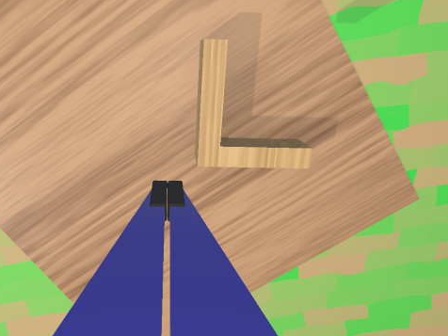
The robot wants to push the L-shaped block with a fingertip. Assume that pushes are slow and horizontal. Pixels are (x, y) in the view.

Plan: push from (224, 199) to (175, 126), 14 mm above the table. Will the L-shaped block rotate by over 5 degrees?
Yes

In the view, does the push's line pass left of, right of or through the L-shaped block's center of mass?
Left of it

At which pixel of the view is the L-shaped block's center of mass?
(231, 125)

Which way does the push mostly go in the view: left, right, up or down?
up
